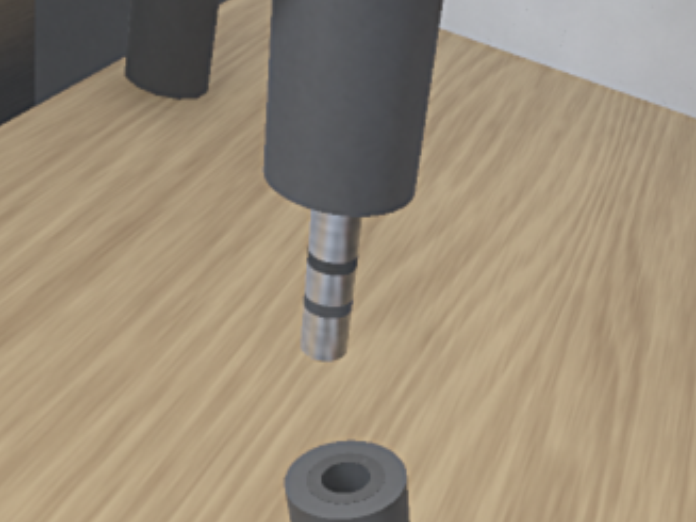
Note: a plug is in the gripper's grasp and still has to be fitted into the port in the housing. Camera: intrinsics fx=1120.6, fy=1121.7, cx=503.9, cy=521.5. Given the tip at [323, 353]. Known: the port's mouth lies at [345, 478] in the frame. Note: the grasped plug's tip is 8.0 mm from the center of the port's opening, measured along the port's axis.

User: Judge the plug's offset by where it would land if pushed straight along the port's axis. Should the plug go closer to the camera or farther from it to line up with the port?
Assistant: Closer
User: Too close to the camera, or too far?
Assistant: Too far.
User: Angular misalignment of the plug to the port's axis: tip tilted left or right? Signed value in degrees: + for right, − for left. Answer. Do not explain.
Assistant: -10
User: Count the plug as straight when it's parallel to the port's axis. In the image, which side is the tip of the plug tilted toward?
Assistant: Left
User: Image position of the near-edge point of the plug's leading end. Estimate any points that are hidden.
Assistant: [324, 362]
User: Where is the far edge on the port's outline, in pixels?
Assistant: [343, 462]
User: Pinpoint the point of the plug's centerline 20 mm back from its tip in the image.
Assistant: [349, 91]
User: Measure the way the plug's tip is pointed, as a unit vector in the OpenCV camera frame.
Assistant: [-0.19, 0.73, 0.66]
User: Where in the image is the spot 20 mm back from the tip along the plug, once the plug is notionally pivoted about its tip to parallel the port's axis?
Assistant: [290, 86]
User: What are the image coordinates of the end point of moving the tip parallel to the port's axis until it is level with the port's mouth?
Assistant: [333, 437]
